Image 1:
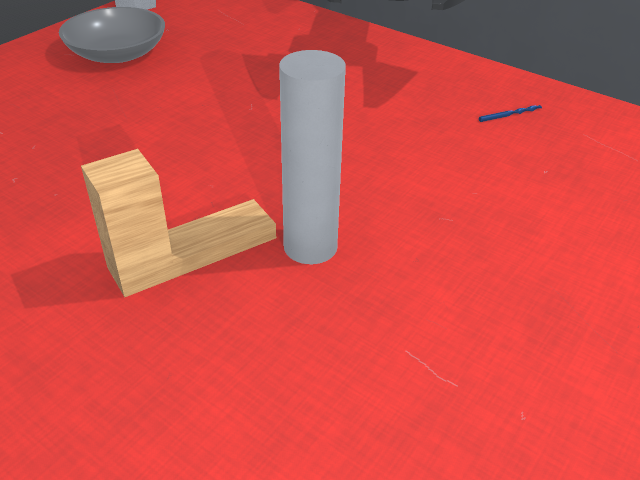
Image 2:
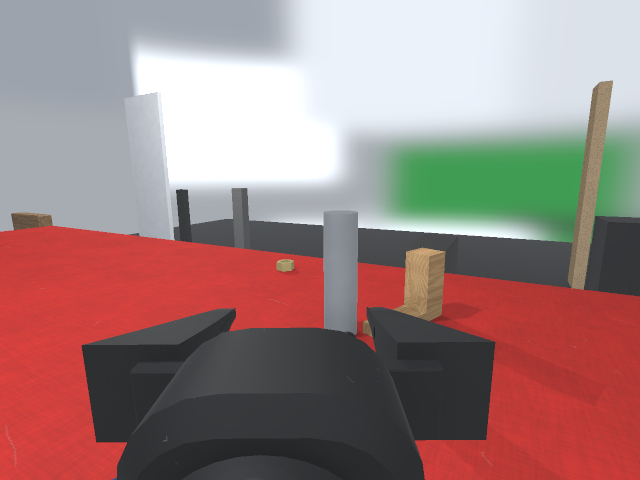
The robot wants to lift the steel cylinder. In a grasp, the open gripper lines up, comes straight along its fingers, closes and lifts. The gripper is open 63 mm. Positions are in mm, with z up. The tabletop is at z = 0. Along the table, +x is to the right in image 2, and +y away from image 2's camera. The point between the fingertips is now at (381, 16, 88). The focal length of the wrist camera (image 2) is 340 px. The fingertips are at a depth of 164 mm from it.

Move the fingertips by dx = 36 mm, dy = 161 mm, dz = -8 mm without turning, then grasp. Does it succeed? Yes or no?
Yes

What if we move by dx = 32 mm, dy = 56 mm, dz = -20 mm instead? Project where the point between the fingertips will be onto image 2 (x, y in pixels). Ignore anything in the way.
(355, 306)

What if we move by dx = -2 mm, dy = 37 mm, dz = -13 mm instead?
(302, 308)
